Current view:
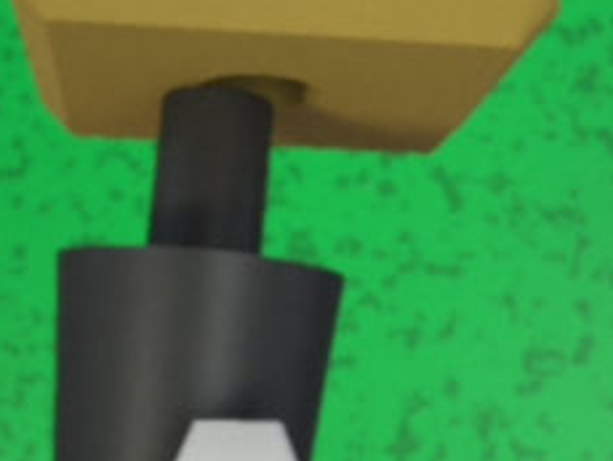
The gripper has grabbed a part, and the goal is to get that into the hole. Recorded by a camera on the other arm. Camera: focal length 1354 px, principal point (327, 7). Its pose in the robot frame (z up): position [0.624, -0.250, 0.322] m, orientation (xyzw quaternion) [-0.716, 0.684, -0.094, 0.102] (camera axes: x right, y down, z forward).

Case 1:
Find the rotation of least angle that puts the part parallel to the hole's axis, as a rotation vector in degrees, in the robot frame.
[0, 2, 3]
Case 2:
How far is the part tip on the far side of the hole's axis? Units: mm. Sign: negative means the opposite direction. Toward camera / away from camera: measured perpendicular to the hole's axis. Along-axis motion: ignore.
0.7
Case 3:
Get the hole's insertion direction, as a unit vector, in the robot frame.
[1.00, 0.02, -0.06]
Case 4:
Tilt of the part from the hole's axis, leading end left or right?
right
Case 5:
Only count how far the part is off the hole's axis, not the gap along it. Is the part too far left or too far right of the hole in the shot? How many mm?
Left, 1.9 mm
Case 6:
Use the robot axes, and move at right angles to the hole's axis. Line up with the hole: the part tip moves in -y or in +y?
-y
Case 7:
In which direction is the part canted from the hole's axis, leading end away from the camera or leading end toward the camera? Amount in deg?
2 deg toward
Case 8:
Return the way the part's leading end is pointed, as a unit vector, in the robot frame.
[1.00, -0.03, -0.03]
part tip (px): (218, 99)
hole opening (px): (257, 91)
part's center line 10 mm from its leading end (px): (198, 297)
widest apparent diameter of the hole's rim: 122 px
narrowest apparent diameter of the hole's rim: 33 px
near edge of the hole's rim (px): (259, 74)
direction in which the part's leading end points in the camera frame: [0.07, -0.95, 0.30]
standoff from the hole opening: 0.3 mm
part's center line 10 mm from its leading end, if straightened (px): (208, 296)
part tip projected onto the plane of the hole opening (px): (219, 93)
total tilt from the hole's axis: 3 deg
